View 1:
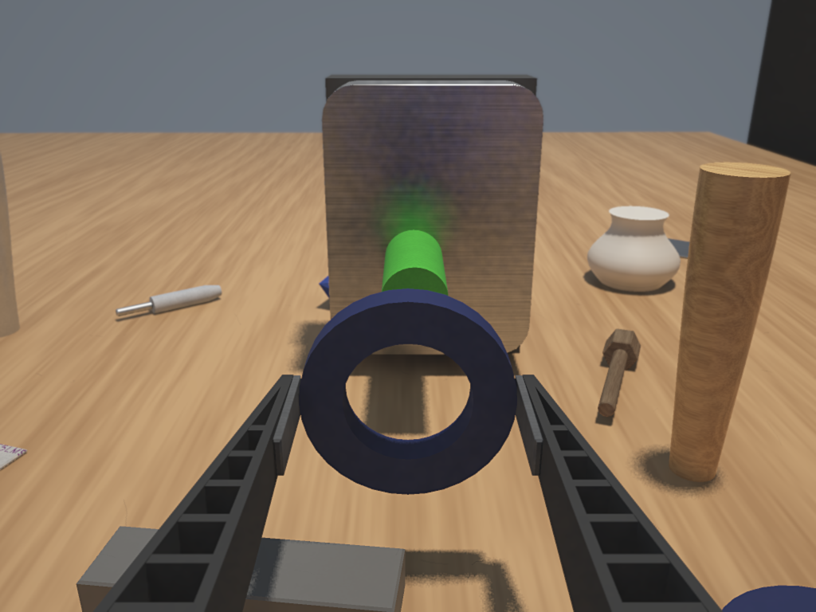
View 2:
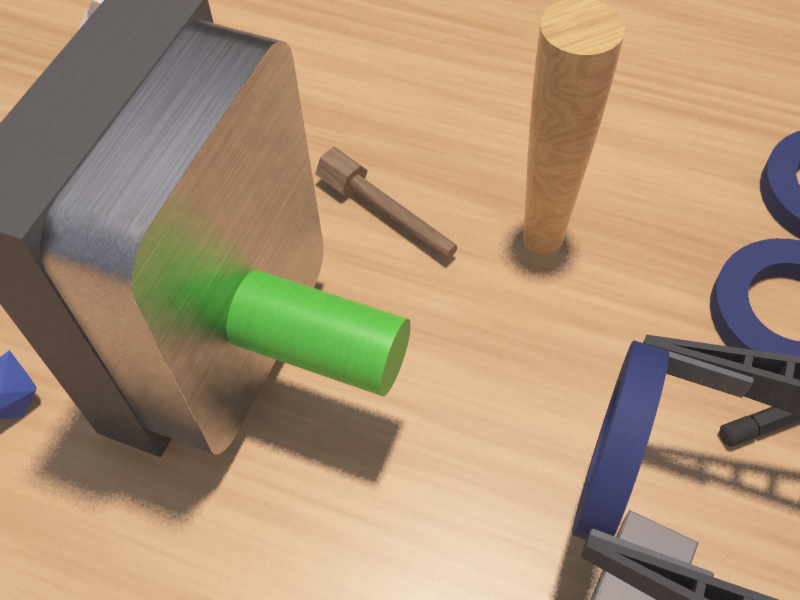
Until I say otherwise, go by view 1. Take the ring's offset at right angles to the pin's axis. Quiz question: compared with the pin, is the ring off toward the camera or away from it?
Away from it
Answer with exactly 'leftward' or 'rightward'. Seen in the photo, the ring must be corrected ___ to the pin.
rightward
